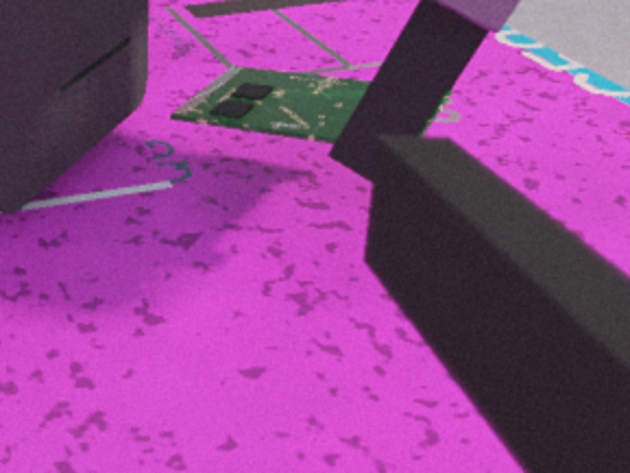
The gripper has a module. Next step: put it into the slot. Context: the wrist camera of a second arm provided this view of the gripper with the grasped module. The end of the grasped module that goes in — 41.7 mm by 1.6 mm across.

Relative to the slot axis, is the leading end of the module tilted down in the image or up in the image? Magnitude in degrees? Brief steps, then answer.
Leading end at [202, 91]
50 mm back along its center line: [383, 114]
If it were straight, that would be at [383, 129]
The difference has a component of 14.1 px up in the image
At about 3.89 px/mm, that's 14.1 / 3.89 = 3.6 mm
Its rear end leans asin(3.6 / 50) = 4° that way, so its leading end points down in the image
Final answer: 4° down

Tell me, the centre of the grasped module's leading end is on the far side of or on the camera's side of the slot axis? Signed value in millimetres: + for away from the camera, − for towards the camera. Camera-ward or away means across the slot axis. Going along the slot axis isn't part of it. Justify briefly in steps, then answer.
Leading end at [202, 91], slot at [96, 63]
Gap along the axis ≈ 30.0 mm
Pushed straight in, it lands at [109, 71]
Its miss has a component of 13.5 px away from the camera
Scale that way ≈ 1.49 px/mm
Offset = 13.5 / 1.49 = 9.1 mm
Final answer: 9.1
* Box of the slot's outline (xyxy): [59, 36, 130, 94]
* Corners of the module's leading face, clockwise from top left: [170, 113], [231, 65], [231, 70], [170, 119]
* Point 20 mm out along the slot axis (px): [159, 76]
